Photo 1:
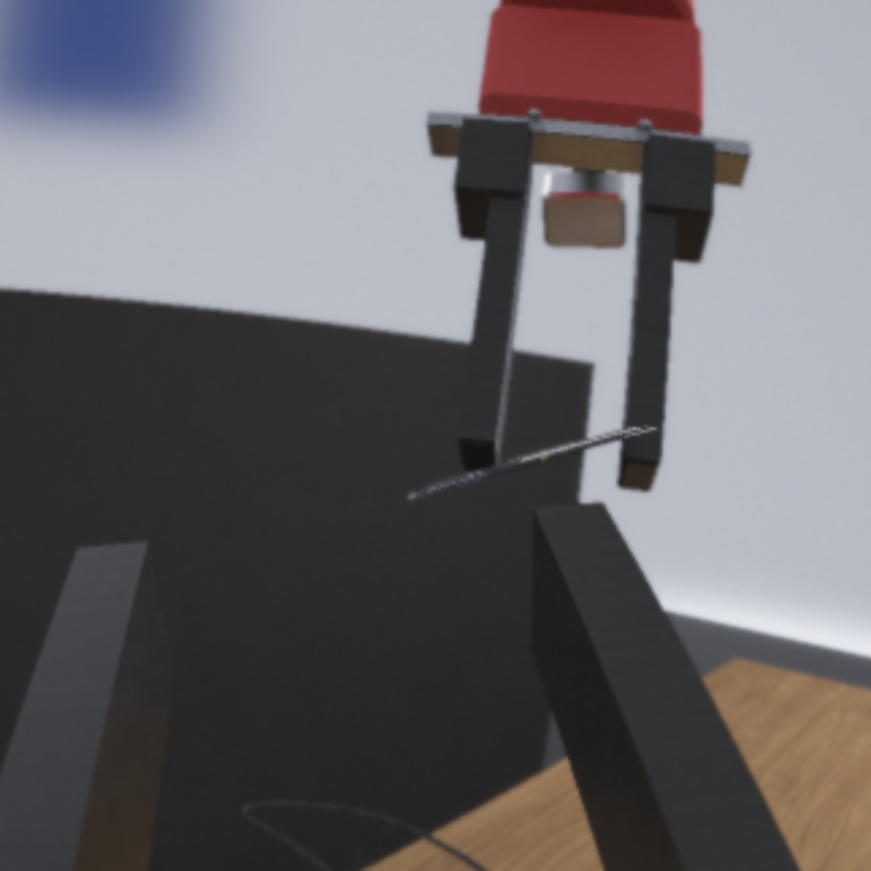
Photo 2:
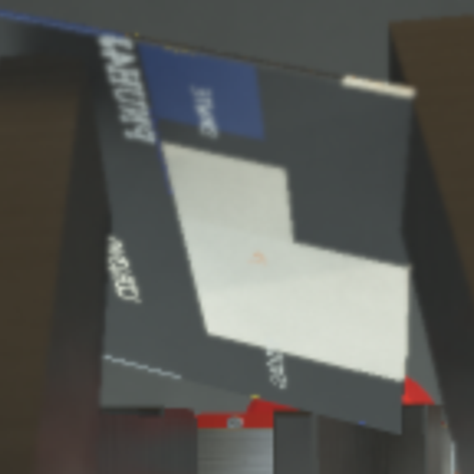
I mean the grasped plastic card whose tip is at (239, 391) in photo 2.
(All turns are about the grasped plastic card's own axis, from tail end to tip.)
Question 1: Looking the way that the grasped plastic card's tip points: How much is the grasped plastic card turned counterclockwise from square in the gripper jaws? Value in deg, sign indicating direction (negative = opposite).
-22
